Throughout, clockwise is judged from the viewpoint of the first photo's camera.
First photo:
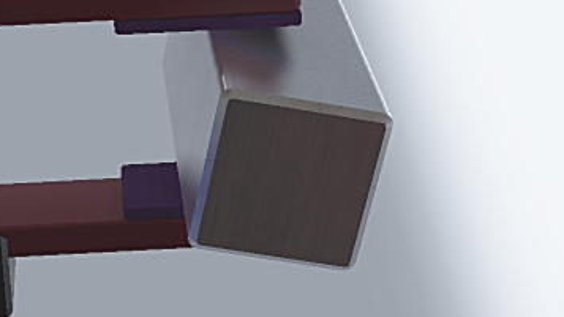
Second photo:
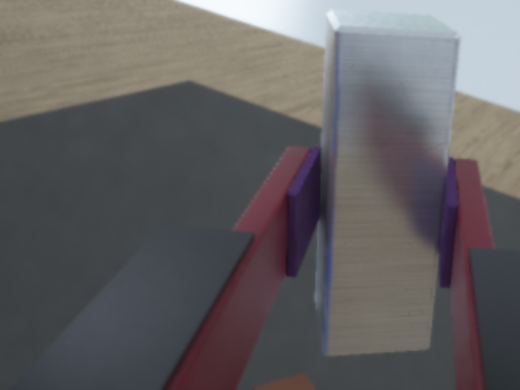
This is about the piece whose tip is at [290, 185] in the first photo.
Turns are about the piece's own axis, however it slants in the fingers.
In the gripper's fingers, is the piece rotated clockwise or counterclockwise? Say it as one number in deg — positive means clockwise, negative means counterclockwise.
13
